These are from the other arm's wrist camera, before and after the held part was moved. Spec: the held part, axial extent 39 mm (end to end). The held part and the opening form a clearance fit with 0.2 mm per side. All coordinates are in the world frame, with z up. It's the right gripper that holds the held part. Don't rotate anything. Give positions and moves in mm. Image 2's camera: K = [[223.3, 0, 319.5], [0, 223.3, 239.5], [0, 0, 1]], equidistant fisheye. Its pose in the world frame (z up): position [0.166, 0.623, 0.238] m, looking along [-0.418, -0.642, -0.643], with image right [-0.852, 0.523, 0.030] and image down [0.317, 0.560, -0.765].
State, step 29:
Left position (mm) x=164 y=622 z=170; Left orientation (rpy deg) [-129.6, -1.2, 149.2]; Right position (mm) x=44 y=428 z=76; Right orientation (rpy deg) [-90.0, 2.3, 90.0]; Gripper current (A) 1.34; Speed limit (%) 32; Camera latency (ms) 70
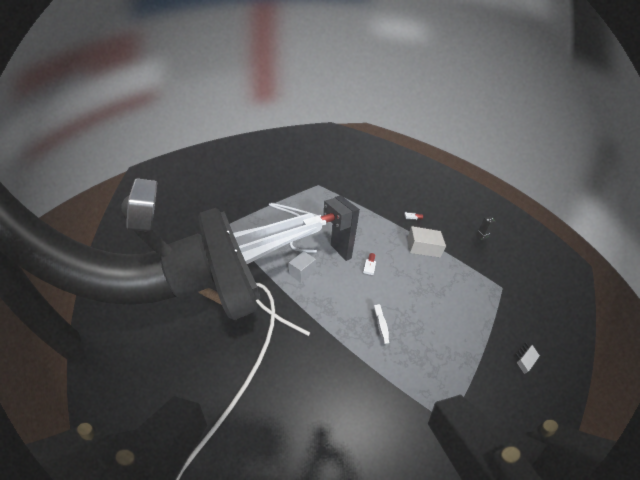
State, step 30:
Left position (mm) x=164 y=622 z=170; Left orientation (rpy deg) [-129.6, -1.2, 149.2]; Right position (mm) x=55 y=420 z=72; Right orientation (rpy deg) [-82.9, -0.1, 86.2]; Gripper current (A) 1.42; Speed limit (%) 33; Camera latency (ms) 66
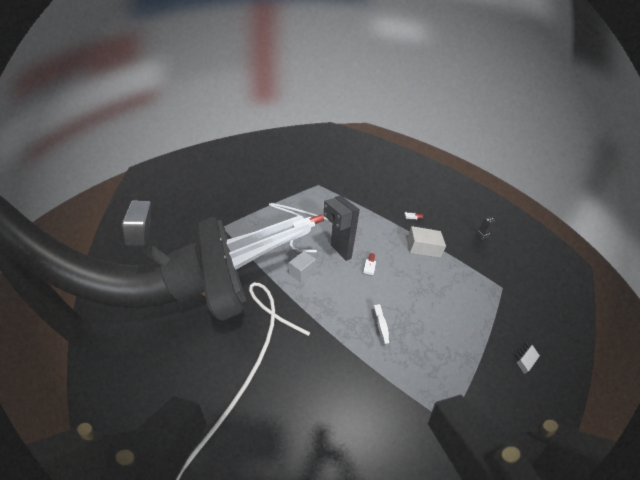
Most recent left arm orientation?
[-129.6, -1.2, 149.2]
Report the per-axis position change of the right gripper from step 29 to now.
x=11 y=-8 z=-4
